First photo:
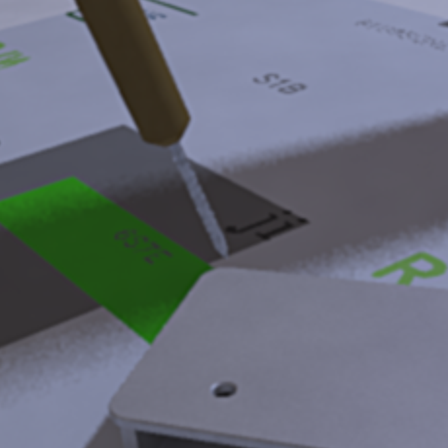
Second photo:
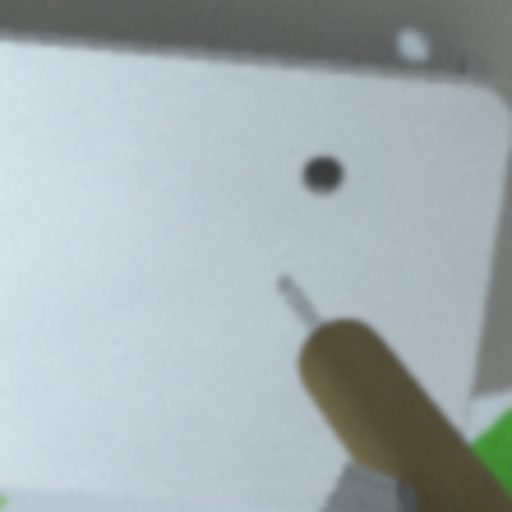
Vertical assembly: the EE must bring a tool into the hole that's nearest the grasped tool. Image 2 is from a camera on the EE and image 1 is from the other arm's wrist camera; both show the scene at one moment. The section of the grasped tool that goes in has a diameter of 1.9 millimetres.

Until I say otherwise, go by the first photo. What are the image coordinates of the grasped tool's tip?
(227, 258)
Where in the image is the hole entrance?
(223, 389)
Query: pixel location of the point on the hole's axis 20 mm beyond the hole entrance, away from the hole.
(213, 296)
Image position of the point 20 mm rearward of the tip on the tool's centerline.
(179, 156)
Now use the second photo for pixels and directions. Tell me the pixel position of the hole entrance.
(323, 175)
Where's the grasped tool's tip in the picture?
(279, 276)
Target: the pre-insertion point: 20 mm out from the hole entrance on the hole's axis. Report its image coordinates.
(324, 263)
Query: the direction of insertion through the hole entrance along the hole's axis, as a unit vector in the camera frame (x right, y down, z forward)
[-0.01, -0.44, 0.90]
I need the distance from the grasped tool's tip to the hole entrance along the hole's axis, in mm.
30
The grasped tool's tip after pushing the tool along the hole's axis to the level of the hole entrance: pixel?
(283, 144)
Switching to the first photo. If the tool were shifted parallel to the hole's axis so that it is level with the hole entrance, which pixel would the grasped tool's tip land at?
(241, 403)
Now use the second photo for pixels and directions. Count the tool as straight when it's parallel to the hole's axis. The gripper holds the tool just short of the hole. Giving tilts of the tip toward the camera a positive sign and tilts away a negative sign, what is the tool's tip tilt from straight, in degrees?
-11.7°
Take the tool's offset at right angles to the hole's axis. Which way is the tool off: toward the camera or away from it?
Toward the camera, 4 mm.
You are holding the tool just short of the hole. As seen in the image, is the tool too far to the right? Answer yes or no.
No
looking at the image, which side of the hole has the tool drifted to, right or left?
left
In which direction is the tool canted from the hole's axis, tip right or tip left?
Left
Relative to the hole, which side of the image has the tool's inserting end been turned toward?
Left
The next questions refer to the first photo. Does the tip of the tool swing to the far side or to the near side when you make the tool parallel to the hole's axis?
Near side
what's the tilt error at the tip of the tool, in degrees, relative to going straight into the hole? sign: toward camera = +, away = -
-7.0°
